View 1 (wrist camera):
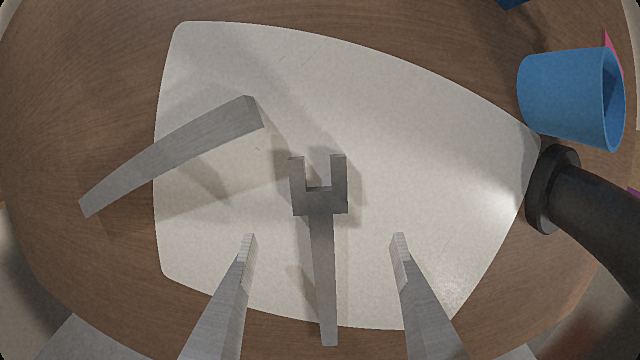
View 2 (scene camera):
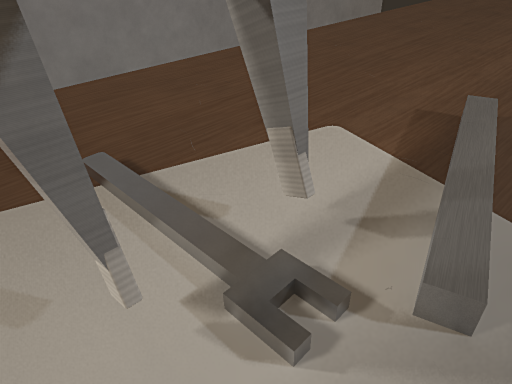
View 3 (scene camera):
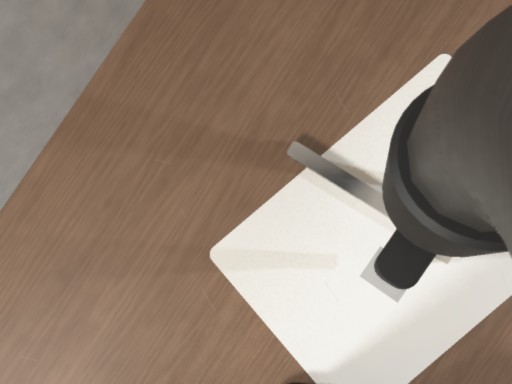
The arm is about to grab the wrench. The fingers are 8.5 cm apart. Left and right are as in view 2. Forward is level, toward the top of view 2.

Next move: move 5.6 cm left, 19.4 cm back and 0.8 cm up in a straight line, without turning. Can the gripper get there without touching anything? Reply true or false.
false
